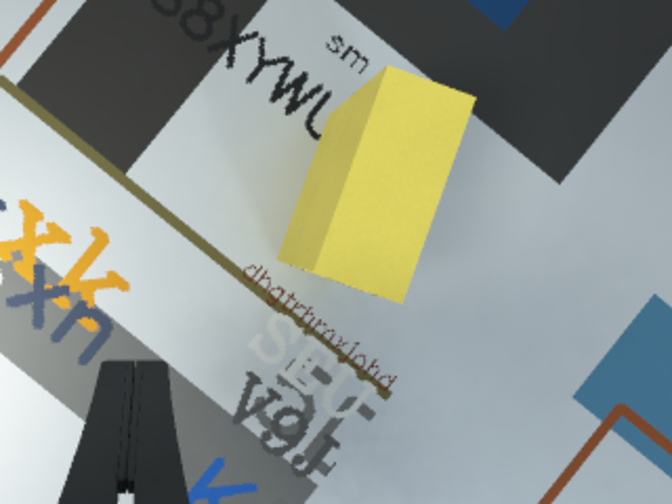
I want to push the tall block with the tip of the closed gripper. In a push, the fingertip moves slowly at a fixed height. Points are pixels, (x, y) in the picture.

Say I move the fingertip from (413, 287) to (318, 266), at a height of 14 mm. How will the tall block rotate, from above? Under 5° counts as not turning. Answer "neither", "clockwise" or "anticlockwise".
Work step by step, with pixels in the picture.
In the picture, it goes mostly left.
The center of mass is at (358, 192). Projected to the push's height, it's at (342, 196).
The push's line passes below the center of mass.
Pushing left, below the center of mass, turns it clockwise.
Answer: clockwise
